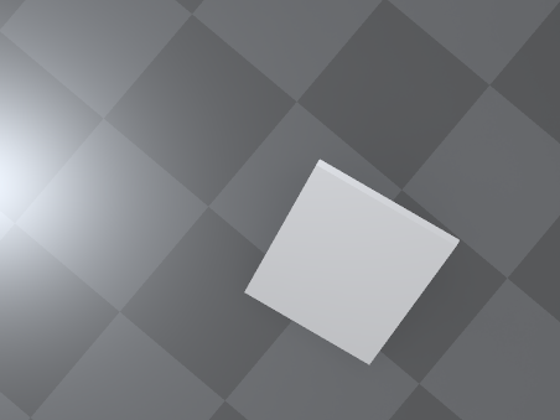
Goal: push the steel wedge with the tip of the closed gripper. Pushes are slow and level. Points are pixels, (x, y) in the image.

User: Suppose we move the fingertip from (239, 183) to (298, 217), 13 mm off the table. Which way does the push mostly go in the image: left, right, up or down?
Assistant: right

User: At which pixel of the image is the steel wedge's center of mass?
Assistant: (353, 250)

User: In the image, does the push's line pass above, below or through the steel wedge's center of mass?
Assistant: Through it

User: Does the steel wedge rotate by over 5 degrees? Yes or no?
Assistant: No
